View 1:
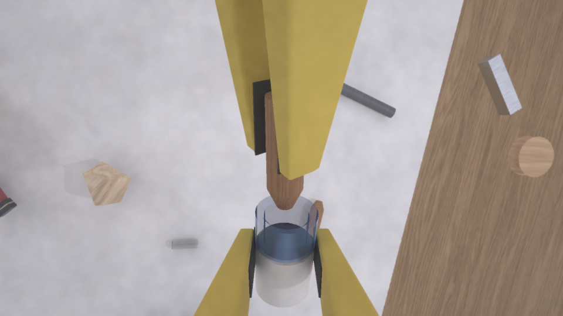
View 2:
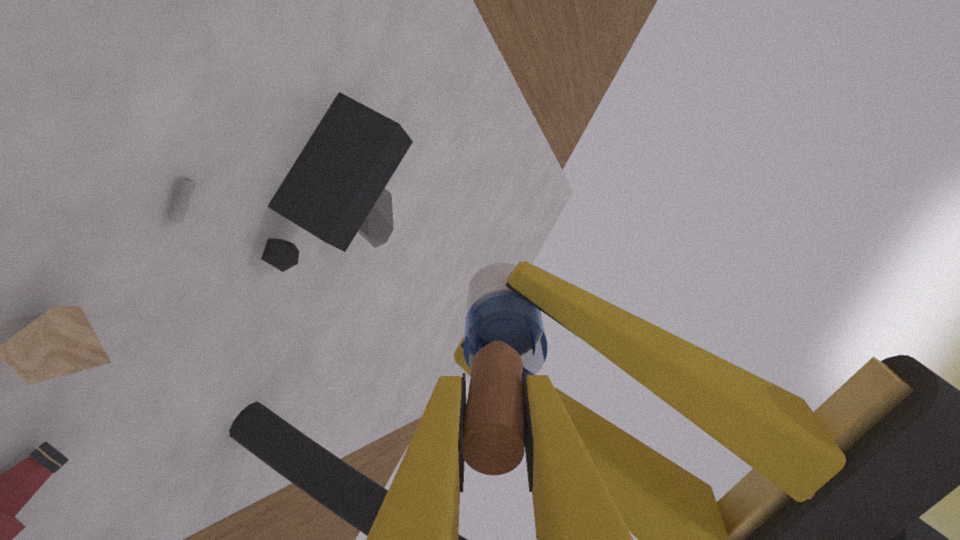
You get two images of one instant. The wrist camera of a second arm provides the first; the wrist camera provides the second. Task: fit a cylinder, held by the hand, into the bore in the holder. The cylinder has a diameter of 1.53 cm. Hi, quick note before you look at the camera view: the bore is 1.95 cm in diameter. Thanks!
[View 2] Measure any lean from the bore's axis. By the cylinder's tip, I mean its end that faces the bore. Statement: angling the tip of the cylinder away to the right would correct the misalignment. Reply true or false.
false

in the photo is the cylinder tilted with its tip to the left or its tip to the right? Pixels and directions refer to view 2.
right

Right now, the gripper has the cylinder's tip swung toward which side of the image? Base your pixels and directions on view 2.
Right

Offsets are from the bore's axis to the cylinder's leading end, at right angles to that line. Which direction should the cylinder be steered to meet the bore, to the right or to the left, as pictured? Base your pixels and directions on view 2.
It should be steered to the right.

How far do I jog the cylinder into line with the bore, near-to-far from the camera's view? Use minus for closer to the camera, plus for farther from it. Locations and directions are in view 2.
+0.6 mm

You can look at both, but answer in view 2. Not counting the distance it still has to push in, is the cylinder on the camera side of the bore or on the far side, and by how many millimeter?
On the camera side, 0.6 mm.
